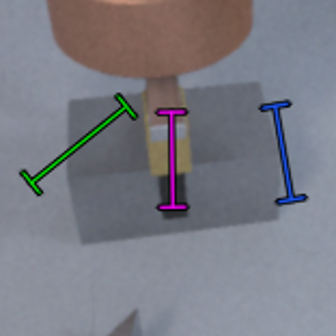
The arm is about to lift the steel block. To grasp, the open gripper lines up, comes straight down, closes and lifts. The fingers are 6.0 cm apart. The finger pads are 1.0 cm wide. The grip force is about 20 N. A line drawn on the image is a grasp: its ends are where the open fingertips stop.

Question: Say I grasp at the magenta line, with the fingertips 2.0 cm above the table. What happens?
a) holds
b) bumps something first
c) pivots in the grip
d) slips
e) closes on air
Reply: a
